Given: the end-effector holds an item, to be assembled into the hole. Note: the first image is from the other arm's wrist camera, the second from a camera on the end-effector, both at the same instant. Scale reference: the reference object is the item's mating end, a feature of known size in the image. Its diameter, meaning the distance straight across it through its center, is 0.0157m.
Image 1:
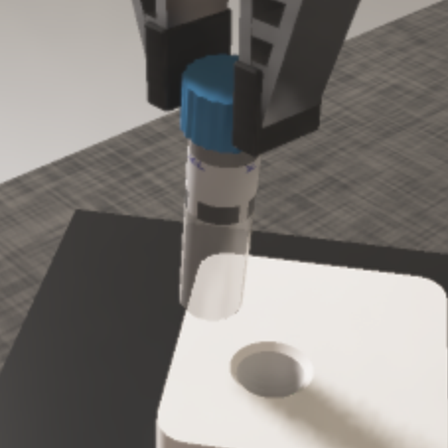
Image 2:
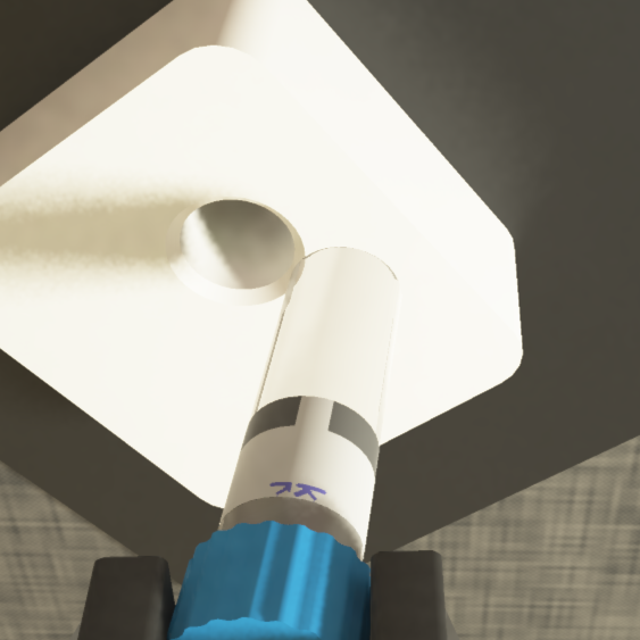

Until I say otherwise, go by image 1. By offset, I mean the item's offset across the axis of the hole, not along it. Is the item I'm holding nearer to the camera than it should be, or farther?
It's farther than it should be.
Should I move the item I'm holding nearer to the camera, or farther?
I should move it nearer.
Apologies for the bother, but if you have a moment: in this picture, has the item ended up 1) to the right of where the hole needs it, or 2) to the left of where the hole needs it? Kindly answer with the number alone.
2
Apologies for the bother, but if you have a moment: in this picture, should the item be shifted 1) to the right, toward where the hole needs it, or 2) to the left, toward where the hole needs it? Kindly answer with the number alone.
1
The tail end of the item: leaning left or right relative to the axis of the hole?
right
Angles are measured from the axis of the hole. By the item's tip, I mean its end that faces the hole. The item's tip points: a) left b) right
a
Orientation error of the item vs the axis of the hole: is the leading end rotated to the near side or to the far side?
far side
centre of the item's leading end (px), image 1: (210, 301)
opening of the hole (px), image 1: (271, 368)
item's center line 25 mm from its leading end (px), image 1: (218, 219)
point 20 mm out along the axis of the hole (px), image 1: (278, 306)
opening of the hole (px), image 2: (235, 253)
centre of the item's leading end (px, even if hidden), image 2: (346, 287)
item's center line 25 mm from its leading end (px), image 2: (318, 416)
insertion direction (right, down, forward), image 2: [0.00, -0.61, 0.80]
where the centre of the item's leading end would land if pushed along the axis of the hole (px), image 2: (352, 230)
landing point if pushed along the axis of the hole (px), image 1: (208, 341)
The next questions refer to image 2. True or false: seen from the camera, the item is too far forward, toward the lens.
True
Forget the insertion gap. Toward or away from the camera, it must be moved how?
Away from the camera
